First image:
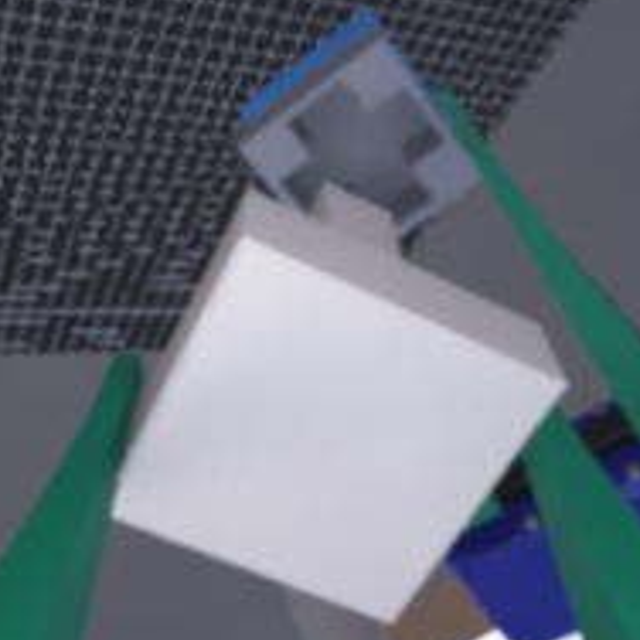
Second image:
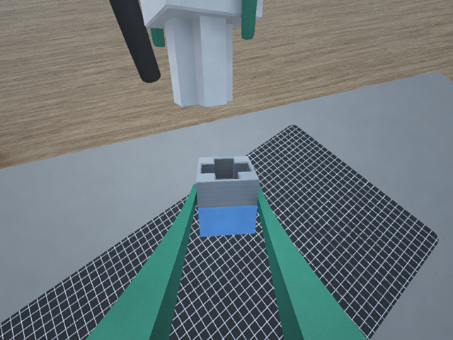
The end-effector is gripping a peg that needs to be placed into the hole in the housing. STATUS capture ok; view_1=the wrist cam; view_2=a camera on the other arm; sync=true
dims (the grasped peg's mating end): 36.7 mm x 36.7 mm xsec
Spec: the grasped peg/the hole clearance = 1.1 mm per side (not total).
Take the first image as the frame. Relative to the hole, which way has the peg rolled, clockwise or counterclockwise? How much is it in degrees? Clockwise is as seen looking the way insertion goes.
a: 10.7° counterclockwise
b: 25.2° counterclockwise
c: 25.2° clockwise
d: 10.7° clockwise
b

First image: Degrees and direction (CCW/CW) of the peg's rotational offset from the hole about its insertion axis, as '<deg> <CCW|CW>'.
25.2 CCW

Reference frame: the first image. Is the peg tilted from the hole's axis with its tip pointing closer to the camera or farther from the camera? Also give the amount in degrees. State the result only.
1.5° closer

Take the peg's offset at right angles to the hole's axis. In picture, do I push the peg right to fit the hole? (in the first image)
Yes

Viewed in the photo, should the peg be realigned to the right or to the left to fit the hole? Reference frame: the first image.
Right

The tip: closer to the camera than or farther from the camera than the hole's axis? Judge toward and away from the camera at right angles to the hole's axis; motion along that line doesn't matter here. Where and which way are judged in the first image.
farther

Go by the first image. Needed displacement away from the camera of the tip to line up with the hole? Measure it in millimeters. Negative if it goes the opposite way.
-6.4

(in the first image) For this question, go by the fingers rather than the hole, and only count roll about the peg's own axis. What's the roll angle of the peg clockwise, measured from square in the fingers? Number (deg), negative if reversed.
29.2
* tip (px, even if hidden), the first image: [316, 269]
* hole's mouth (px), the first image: [361, 163]
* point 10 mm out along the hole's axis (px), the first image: [364, 175]
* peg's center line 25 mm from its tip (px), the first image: [319, 327]
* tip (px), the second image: [203, 103]
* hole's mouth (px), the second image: [225, 167]
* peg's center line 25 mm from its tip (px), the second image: [201, 61]
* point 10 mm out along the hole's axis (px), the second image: [225, 155]
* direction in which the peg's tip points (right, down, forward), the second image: [0.01, 0.89, 0.46]
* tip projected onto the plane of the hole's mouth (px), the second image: [207, 167]
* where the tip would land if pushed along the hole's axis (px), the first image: [312, 193]
